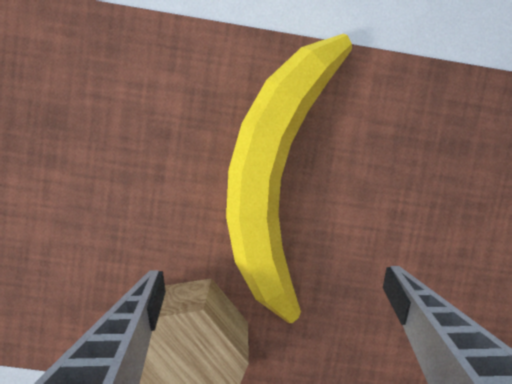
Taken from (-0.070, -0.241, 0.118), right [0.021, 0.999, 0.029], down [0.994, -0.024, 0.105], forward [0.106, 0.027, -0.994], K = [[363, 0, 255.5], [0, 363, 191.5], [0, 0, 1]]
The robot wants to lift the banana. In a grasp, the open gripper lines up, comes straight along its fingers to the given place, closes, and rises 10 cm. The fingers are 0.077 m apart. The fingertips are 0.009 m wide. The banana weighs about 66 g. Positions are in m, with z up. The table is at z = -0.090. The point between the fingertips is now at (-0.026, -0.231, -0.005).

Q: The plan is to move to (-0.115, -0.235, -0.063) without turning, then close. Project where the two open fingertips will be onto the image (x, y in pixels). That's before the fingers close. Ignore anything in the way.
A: (175, 60) and (333, 60)

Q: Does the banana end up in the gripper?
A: No.

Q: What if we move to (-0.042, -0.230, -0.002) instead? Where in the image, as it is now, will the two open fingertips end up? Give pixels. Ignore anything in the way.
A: (165, 237) and (391, 234)

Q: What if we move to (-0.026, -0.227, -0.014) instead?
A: (181, 271) and (385, 268)
